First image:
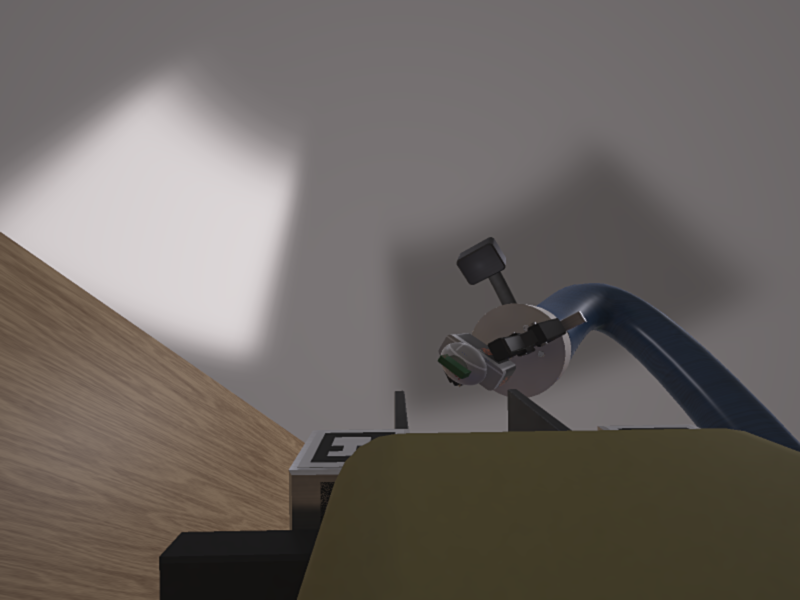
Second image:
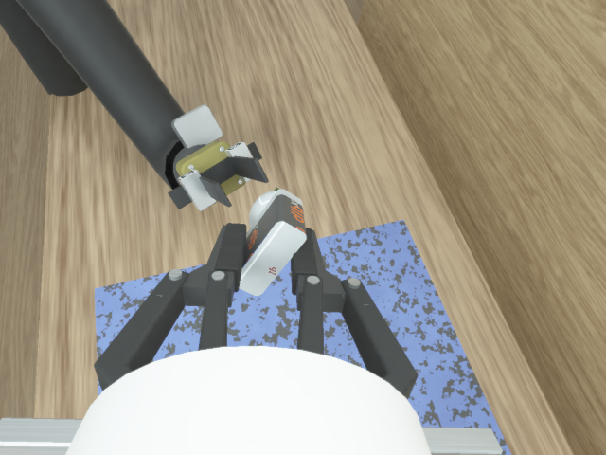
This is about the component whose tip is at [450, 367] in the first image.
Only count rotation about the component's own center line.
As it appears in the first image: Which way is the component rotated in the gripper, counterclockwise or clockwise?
counterclockwise
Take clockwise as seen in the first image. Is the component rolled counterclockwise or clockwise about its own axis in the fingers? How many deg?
29 deg counterclockwise
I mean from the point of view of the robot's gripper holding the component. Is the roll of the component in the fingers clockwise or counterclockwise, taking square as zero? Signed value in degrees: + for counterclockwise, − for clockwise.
-29
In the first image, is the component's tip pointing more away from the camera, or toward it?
toward
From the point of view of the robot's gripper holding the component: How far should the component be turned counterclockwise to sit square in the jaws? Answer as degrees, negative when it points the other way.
29
